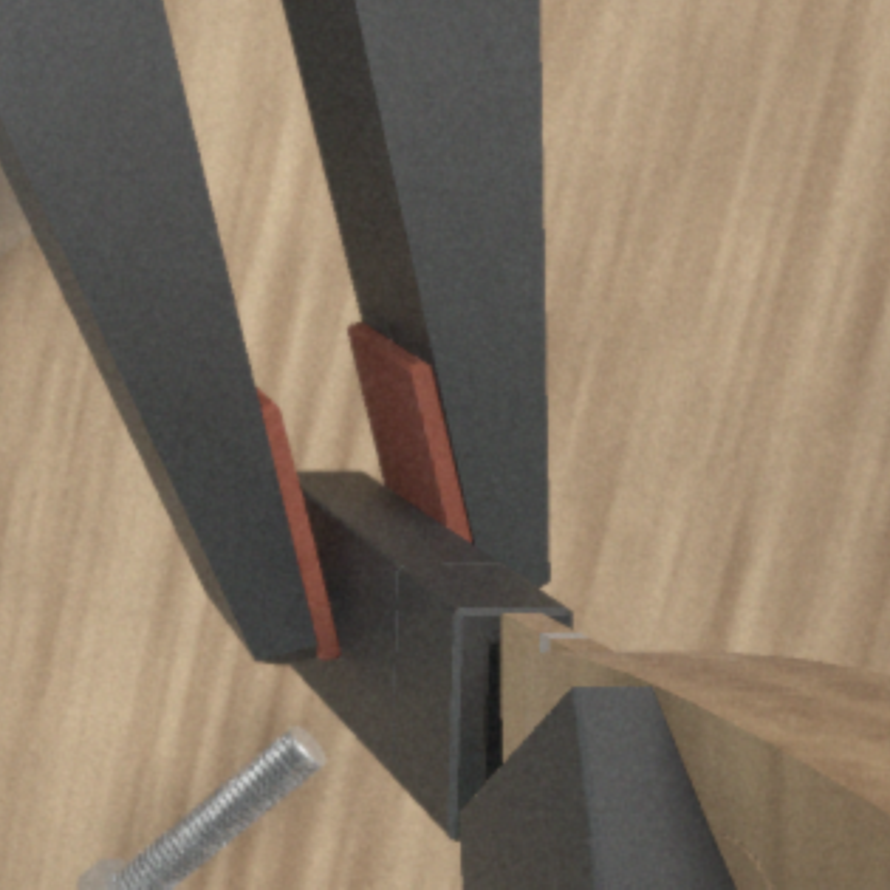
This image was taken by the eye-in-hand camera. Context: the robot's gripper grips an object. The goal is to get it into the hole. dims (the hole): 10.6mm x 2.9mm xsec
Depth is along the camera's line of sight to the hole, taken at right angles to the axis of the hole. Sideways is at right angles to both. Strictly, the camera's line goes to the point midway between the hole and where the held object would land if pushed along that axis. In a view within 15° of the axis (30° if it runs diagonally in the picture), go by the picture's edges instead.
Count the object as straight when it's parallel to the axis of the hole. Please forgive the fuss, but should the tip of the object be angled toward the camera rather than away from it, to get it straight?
Yes
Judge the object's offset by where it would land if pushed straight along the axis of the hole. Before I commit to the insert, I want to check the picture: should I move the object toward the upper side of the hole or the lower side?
Move it toward the lower side in the picture.
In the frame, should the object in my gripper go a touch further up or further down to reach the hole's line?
down
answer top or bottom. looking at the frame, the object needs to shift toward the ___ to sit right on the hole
bottom
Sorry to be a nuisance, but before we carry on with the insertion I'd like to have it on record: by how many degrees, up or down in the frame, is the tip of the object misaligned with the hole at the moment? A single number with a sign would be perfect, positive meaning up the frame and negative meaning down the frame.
-4°
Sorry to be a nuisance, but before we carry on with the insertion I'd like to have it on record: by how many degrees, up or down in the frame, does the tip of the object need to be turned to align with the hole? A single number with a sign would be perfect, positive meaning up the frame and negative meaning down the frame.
+4°
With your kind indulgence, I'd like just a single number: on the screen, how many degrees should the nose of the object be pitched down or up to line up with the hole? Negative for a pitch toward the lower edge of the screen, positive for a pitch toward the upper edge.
+4°
